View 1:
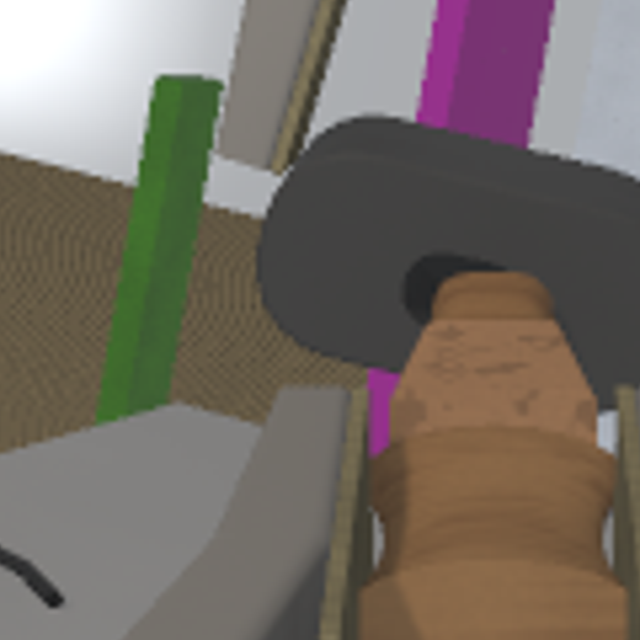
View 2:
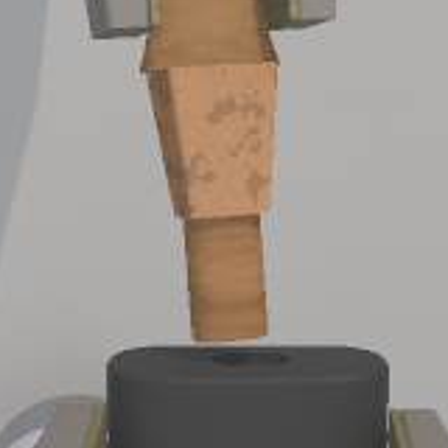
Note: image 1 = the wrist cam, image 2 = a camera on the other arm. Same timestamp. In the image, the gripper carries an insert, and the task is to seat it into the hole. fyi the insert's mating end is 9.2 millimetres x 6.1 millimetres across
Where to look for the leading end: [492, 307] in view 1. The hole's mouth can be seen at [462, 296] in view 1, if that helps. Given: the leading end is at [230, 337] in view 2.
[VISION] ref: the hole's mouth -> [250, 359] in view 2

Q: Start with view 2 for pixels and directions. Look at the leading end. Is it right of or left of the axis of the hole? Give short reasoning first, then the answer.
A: Leading end at [230, 337], hole at [250, 359]
Gap along the axis ≈ 2.7 mm
Pushed straight in, it lands at [230, 360]
Its miss has a component of 20.5 px left
Scale that way ≈ 8.35 px/mm
Offset = 20.5 / 8.35 = 2.5 mm
Final answer: Left
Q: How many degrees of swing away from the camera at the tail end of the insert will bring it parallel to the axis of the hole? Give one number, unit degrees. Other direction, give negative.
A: -5
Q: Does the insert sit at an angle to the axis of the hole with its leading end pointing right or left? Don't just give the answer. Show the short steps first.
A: Leading end at [230, 337]
30 mm back along its center line: [211, 86]
If it were straight, that would be at [232, 86]
The difference has a component of 21.0 px left
At about 8.5 px/mm, that's 21.0 / 8.5 = 2.5 mm
Its tail end leans asin(2.5 / 30) = 5° that way, so its leading end points right
Final answer: Right
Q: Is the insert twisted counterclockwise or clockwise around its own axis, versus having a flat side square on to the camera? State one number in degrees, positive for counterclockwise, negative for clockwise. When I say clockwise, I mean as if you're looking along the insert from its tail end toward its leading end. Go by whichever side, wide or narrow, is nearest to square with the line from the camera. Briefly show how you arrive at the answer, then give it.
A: Across its leading end, its midline runs from [195, 341] to [264, 334]
Square to the camera, that would run from [194, 340] to [266, 335]
So it's rolled about 15° counterclockwise
Final answer: 15
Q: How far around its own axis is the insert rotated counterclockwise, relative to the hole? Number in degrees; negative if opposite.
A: 13
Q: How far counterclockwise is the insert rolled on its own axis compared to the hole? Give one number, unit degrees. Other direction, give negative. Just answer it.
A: 13
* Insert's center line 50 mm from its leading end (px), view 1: [493, 605]
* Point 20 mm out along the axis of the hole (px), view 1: [442, 367]
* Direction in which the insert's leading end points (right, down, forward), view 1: [0.03, -0.16, 0.99]
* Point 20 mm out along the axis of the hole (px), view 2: [252, 194]
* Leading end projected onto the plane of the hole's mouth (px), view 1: [494, 298]
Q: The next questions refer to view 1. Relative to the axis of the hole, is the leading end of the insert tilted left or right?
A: Left
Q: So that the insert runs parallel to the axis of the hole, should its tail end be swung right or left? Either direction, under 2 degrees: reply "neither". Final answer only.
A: Left
